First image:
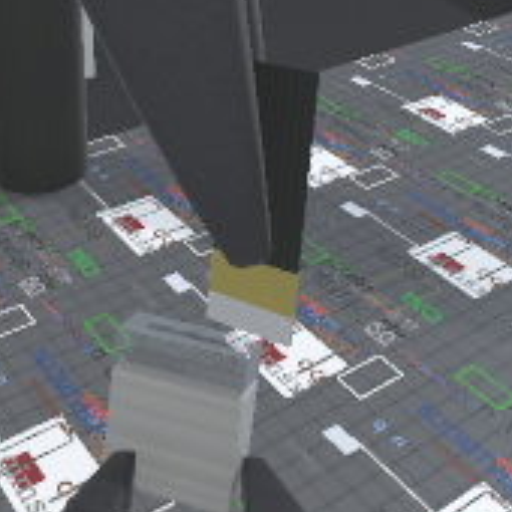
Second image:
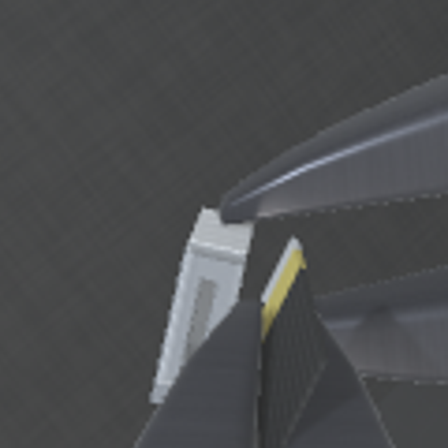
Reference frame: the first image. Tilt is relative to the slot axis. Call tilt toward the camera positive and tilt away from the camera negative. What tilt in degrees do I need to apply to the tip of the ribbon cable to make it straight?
+6°

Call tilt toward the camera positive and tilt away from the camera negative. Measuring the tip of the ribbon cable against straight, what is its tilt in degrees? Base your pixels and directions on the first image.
-6°

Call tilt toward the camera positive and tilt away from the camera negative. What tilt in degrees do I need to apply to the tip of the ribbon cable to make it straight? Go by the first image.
+6°

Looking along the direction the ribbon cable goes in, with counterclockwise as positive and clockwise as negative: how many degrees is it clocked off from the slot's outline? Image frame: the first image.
-14°

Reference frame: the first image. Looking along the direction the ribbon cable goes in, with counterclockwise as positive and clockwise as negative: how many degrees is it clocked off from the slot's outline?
-14°

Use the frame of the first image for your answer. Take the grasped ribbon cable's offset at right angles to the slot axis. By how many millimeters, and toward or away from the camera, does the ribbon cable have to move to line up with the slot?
10.4 mm away from the camera.

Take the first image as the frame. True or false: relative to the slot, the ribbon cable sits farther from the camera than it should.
False

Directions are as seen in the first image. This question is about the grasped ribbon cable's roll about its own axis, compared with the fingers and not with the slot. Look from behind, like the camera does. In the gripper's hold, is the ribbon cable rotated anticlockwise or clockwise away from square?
It's rotated clockwise by 24 degrees.

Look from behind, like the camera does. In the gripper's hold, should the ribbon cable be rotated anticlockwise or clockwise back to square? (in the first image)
It should be rotated anticlockwise by 24 degrees.

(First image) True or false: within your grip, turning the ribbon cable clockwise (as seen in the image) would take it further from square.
True

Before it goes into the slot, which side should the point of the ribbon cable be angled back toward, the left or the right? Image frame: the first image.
It should be angled back toward the left.

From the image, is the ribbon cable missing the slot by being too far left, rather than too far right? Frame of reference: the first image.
No
